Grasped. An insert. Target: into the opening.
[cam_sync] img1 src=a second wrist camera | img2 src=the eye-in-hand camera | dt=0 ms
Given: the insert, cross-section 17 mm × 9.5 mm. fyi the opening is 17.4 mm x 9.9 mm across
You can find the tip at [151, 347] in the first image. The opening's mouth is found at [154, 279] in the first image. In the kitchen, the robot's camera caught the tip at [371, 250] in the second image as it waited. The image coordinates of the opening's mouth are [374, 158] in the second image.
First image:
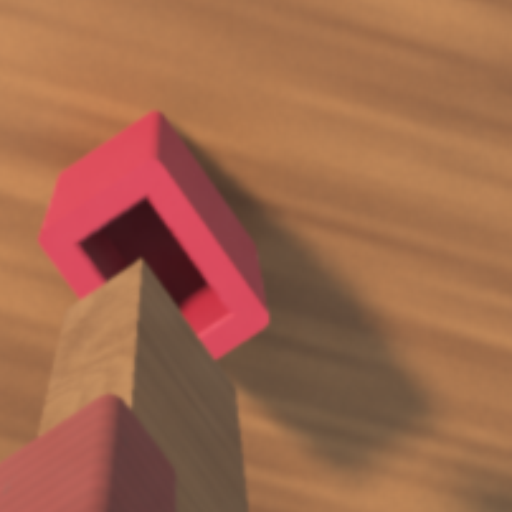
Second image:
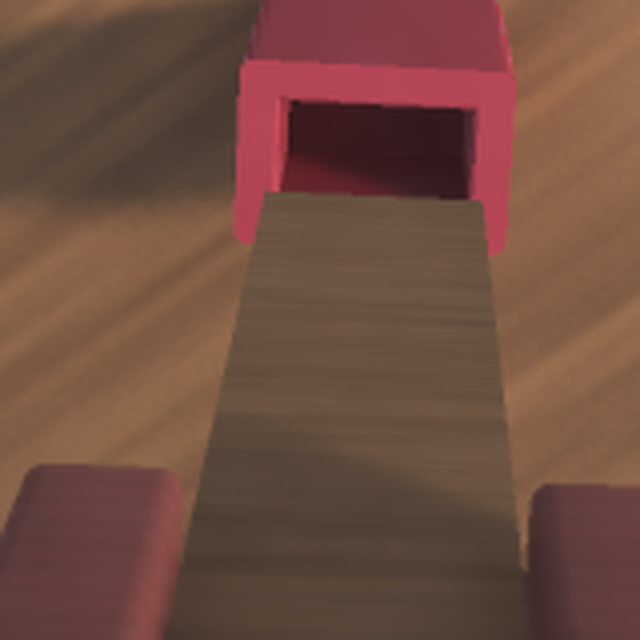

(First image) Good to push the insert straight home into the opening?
Yes. It's lined up and straight, so guide it straight in.
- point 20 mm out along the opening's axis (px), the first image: [152, 336]
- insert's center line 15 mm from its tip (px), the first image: [149, 402]
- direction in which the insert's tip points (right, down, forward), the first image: [-0.05, -0.20, 0.98]
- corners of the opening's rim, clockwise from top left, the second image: [280, 101], [473, 110], [466, 215], [276, 206]
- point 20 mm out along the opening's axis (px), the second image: [370, 233]
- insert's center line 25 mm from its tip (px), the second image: [363, 381]
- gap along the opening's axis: 24 mm
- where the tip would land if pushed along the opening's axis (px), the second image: [375, 159]
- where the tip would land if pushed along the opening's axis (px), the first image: [154, 278]

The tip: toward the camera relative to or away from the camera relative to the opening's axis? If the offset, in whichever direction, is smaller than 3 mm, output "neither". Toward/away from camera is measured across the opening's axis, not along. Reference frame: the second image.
neither
